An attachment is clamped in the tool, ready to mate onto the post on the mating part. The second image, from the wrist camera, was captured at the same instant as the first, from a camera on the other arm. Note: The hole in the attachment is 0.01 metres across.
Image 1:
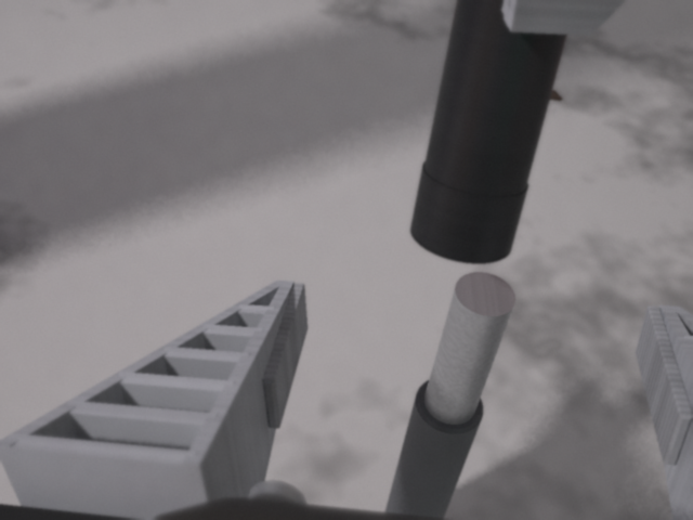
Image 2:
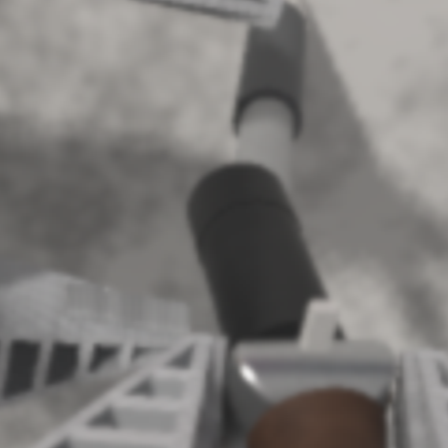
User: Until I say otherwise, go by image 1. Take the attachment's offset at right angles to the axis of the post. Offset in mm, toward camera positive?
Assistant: 5 mm
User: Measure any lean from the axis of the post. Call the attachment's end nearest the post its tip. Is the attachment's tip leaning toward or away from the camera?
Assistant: It's leaning toward the camera.
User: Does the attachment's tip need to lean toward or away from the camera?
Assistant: It needs to lean away from the camera.
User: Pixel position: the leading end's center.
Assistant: (460, 240)
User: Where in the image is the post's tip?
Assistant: (485, 293)
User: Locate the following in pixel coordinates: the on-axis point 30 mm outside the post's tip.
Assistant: (538, 128)
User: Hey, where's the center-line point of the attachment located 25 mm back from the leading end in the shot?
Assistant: (502, 56)
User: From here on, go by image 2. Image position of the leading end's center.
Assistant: (236, 205)
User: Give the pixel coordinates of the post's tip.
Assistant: (258, 203)
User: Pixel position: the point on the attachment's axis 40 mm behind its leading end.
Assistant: (307, 412)
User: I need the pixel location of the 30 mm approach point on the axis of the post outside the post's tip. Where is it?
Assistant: (246, 319)
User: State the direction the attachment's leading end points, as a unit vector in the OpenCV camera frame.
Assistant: [-0.12, -0.62, 0.77]
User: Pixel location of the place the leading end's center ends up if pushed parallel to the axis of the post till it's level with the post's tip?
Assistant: (242, 159)
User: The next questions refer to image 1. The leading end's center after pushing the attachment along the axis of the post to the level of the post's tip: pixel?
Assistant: (442, 306)
